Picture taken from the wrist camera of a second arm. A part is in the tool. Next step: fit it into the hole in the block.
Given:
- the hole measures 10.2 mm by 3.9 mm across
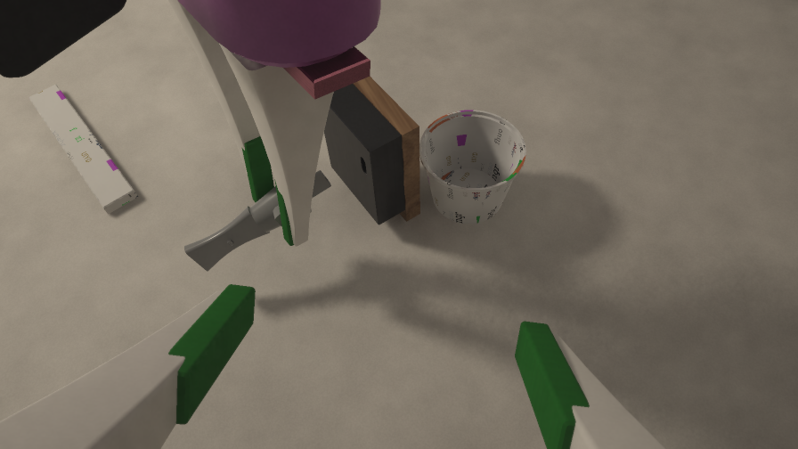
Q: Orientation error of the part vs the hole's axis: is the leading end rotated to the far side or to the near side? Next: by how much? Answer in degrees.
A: 21 degrees to the near side
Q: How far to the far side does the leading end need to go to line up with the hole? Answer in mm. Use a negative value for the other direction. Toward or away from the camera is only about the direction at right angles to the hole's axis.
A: -2.6
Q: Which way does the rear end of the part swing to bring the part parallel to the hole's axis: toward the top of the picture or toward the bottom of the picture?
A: Up
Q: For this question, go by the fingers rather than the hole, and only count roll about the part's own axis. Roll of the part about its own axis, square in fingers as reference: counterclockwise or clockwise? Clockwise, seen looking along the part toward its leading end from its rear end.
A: Counterclockwise
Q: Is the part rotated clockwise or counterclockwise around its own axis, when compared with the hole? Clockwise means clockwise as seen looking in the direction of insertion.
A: Counterclockwise
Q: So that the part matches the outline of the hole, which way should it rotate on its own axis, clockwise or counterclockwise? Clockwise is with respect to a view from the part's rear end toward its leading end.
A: Clockwise
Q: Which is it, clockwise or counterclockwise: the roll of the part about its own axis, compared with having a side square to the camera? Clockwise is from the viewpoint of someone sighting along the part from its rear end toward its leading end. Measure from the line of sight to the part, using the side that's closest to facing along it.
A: Clockwise
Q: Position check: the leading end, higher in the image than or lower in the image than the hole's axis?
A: Higher
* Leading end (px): (325, 178)
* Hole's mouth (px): (363, 165)
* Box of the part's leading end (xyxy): [320, 170, 331, 185]
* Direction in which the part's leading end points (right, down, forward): [0.85, -0.52, -0.08]
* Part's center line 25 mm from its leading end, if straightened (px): (275, 204)
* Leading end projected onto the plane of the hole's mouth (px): (358, 160)
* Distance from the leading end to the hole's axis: 4.0 mm
